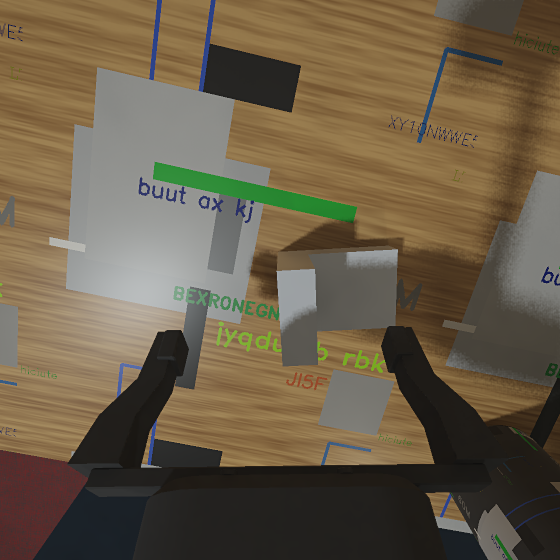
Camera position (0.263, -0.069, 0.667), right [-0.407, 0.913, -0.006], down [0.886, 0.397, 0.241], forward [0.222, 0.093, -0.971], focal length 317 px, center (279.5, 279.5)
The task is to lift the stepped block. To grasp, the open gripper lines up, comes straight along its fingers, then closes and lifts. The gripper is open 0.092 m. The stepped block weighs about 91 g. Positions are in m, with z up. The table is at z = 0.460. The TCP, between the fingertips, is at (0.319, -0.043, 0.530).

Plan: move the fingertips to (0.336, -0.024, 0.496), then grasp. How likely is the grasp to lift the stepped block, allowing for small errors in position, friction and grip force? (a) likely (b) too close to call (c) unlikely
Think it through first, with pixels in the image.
Open fingertips: (222, 350) and (378, 348)
Their height above the table: 0.036 m
Way in: clear.
The fingers overlap it by 0.006 m from their tips.
Width at the pads: 0.018 m
Once gripped, the pads press on it head-on.
Weight: about 91 g
Center of mass: (322, 295)
The pads can hold that.
Answer: a
